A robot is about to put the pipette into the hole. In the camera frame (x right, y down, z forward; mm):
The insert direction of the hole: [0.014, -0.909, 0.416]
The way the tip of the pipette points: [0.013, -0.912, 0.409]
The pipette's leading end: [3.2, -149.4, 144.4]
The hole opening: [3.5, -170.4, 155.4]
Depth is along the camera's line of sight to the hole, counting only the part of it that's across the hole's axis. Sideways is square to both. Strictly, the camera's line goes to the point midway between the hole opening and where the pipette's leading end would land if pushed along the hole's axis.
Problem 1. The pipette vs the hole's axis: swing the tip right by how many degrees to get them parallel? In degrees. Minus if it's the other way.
0.0
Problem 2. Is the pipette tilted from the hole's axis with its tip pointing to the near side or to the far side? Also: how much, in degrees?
near side, 0.4°
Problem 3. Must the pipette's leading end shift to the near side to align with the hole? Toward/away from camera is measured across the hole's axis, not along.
no
